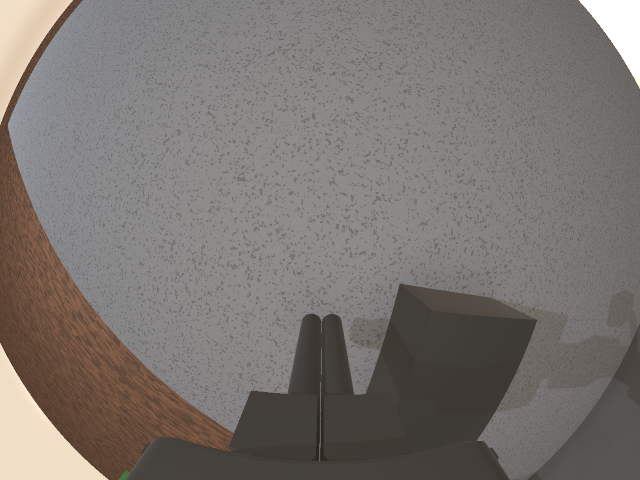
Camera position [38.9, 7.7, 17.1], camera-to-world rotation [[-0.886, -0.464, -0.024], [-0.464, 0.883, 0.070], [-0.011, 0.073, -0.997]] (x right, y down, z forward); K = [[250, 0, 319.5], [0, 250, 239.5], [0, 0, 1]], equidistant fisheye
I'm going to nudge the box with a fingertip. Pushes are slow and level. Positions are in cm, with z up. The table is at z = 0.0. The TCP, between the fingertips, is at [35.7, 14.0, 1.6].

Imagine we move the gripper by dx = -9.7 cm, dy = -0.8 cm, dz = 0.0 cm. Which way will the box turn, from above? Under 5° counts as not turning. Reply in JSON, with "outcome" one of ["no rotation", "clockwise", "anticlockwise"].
{"outcome": "no rotation"}

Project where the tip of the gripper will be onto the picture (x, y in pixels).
[437, 365]

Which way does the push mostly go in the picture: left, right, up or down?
right

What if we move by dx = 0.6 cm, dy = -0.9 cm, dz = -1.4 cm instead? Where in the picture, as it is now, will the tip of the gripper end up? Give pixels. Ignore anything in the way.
[319, 306]

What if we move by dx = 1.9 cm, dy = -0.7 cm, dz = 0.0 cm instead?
[300, 307]

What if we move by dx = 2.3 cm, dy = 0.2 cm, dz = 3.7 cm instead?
[280, 341]
